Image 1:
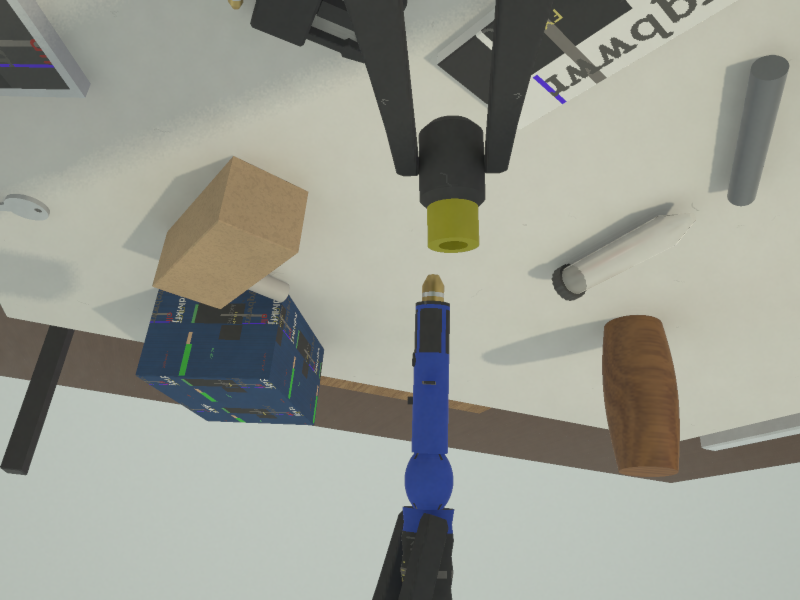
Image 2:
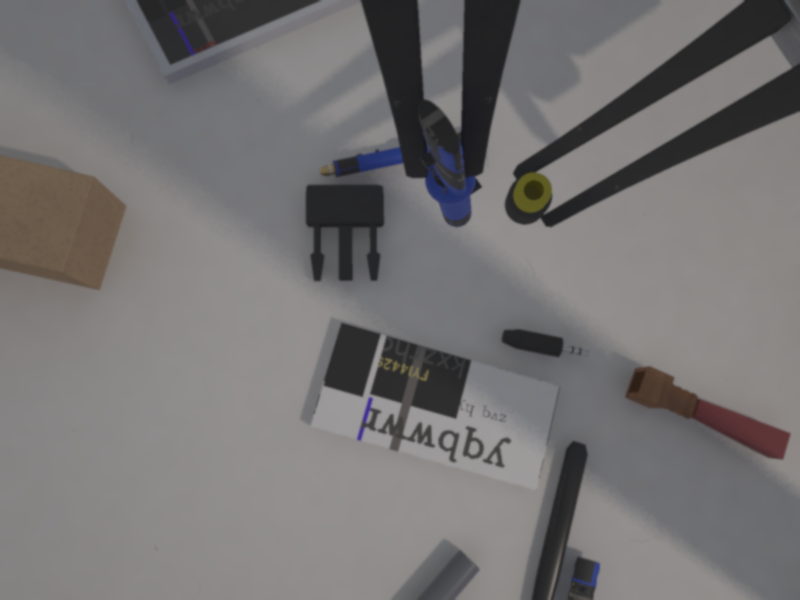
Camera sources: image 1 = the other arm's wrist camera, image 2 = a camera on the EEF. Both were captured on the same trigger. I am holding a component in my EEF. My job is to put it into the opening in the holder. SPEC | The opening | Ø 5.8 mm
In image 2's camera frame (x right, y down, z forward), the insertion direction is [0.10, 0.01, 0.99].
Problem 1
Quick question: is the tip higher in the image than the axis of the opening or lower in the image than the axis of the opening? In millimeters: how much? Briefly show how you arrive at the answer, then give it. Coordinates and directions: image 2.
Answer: Tip at (458, 217), opening at (533, 190)
Gap along the axis ≈ 0.2 mm
Pushed straight in, it lands at (458, 217)
Its miss has a component of 25.8 px down in the image
Scale that way ≈ 3.5 px/mm
Offset = 25.8 / 3.5 = 7.4 mm
So: Lower, 7.4 mm

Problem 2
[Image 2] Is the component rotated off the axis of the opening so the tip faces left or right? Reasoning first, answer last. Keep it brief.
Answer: Tip at (458, 217)
50 mm back along its center line: (449, 174)
If it were straight, that would be at (457, 180)
The difference has a component of 8.0 px left
At about 4.92 px/mm, that's 8.0 / 4.92 = 1.6 mm
Its back end leans asin(1.6 / 50) = 2° that way, so its tip points right
So: Right

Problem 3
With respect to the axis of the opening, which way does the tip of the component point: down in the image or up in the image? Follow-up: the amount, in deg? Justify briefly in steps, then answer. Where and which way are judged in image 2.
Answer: Tip at (458, 217)
50 mm back along its center line: (449, 174)
If it were straight, that would be at (457, 180)
The difference has a component of 5.9 px up in the image
At about 4.88 px/mm, that's 5.9 / 4.88 = 1.2 mm
Its back end leans asin(1.2 / 50) = 1° that way, so its tip points down in the image
So: Down, 1 degree

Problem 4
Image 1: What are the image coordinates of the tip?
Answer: (433, 275)

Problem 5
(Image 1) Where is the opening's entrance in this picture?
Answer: (453, 245)

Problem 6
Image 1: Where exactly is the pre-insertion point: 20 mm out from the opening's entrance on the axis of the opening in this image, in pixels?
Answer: (455, 347)

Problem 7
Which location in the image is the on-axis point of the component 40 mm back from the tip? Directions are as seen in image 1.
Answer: (429, 453)

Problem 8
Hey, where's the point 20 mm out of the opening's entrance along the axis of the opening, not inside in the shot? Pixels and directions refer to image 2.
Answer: (543, 174)

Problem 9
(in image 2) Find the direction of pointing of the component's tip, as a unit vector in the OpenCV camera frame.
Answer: [0.13, 0.04, 0.99]

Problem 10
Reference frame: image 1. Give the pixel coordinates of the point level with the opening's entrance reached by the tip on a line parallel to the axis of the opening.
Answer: (433, 274)
